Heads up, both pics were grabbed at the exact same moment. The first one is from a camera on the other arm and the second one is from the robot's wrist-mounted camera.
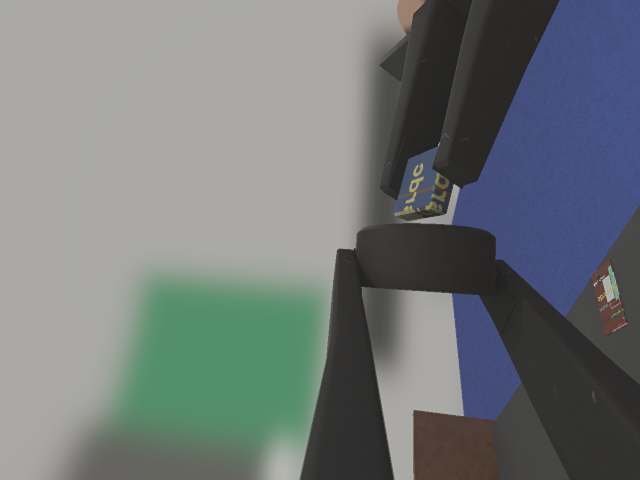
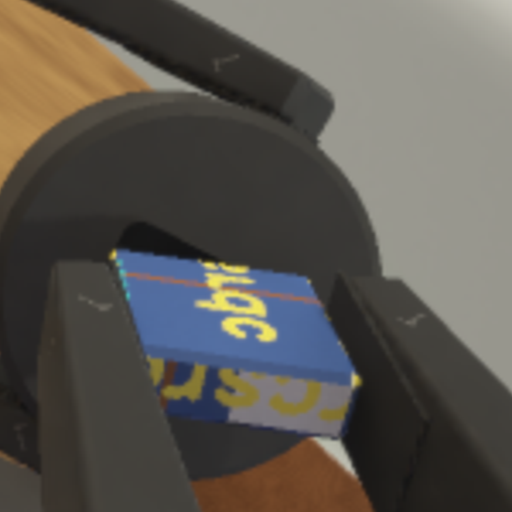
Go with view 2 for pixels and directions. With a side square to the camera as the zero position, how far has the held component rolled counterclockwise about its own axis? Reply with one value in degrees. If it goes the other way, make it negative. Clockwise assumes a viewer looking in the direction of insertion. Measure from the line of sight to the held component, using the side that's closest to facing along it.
-29

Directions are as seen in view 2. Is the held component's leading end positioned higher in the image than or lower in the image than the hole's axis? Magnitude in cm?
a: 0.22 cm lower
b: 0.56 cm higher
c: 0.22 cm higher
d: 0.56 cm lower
c

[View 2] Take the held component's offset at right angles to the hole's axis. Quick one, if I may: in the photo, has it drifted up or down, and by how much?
Up, 2.2 mm

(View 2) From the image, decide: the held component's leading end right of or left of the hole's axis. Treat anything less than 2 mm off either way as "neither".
neither

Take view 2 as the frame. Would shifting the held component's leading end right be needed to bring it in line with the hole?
Yes

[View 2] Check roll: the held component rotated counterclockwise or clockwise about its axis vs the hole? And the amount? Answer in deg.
Counterclockwise, 19°

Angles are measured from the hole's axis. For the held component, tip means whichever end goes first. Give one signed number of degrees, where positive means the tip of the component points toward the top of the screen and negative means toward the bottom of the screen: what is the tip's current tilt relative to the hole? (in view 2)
13

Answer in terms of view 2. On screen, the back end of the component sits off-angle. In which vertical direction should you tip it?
Up

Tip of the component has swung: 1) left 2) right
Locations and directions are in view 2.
2

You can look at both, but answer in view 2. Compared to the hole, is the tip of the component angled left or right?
Right.
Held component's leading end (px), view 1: (417, 215)
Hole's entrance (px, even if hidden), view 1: (419, 233)
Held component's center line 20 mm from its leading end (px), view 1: (433, 156)
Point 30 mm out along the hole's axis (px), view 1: (423, 140)
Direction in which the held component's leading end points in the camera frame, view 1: [-0.28, 0.94, -0.17]
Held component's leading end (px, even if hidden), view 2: (203, 289)
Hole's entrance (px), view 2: (205, 299)
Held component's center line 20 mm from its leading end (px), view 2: (238, 392)
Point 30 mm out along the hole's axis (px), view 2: (285, 384)
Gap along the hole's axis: 0.52 cm
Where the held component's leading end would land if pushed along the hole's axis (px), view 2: (192, 278)
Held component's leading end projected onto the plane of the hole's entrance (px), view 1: (417, 232)
